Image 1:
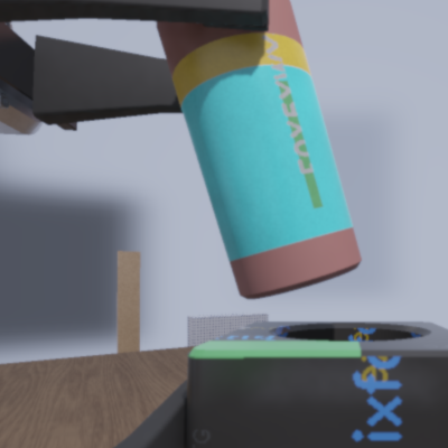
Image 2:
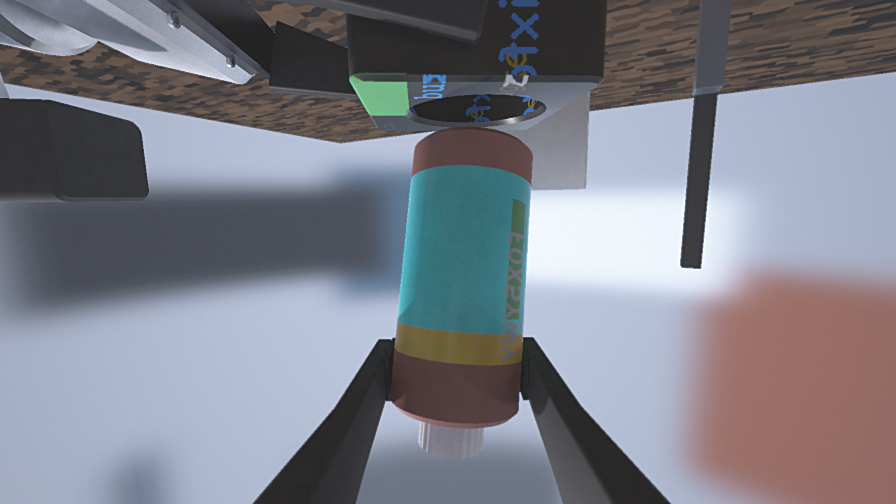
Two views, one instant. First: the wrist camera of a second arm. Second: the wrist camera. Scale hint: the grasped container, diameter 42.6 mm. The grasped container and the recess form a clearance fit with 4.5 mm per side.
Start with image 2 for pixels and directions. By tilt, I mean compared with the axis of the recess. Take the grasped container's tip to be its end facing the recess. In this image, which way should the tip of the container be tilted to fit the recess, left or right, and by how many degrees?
Left, 5 degrees

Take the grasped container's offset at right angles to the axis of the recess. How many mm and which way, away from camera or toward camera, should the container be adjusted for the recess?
16.3 mm away from the camera.

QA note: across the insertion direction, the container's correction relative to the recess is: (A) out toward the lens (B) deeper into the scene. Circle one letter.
B

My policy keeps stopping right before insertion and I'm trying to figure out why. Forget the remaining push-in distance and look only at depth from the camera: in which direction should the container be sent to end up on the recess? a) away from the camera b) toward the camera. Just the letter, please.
a

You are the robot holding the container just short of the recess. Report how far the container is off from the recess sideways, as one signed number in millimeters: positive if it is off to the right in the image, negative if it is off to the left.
-0.7 mm

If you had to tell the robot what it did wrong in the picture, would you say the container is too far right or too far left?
I'd say it's too far left.

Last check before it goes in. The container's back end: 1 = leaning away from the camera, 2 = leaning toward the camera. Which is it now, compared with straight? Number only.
2
